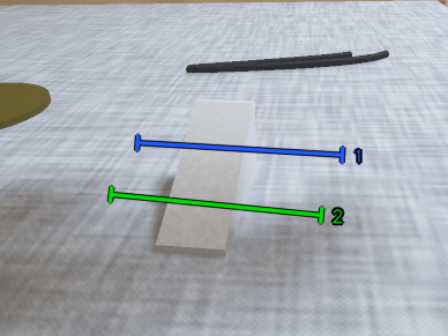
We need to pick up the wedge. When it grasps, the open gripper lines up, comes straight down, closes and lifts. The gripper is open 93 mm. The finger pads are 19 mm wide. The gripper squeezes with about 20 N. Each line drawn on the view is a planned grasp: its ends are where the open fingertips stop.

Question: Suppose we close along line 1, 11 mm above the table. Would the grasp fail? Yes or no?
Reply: No
